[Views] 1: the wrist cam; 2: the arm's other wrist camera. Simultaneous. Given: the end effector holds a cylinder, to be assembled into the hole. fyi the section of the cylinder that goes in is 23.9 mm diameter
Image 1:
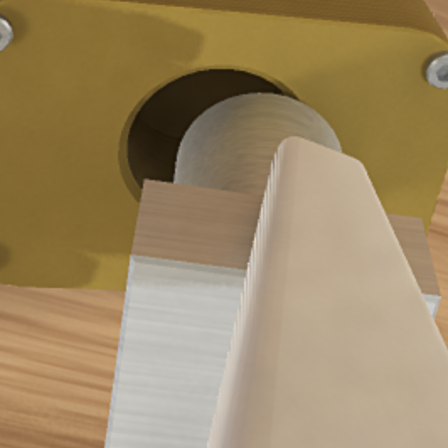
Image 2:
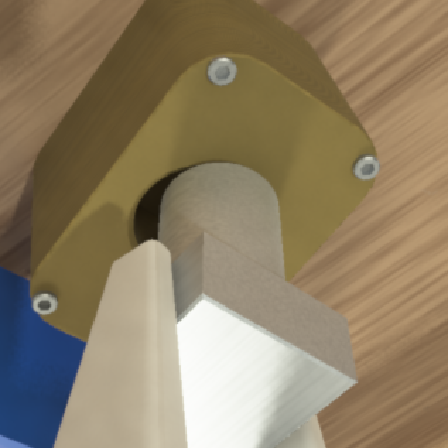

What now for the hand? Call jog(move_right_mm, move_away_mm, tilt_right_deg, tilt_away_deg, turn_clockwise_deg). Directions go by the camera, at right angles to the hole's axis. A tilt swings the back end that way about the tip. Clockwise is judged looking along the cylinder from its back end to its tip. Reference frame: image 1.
jog(-5.4, -3.2, 7, 7, 0)

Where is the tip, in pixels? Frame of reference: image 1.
(260, 168)

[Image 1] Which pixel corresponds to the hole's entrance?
(217, 151)

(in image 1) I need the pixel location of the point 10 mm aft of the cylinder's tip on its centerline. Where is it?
(260, 204)

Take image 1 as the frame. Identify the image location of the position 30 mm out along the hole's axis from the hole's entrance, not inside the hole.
(246, 287)

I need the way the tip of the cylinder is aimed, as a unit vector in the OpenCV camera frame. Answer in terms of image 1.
[-0.02, -0.45, 0.89]

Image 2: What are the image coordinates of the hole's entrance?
(195, 225)

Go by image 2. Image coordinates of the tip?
(219, 211)

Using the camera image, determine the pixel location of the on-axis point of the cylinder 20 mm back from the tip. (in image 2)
(220, 276)

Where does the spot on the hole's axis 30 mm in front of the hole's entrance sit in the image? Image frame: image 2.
(218, 314)

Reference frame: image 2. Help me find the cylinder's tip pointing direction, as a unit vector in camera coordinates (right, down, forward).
[0.00, -0.64, 0.77]

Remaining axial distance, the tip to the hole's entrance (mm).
2.2 mm

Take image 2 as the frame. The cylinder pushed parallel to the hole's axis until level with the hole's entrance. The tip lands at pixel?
(218, 206)

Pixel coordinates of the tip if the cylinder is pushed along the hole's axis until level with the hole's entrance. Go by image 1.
(257, 160)

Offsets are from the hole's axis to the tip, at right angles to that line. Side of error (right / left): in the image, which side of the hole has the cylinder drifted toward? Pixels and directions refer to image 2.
Right

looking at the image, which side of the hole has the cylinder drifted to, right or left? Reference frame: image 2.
right

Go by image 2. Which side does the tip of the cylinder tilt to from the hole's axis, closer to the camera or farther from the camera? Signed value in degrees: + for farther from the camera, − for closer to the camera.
-2.9

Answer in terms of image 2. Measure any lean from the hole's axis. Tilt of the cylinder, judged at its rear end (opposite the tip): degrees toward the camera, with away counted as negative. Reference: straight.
-2.9°
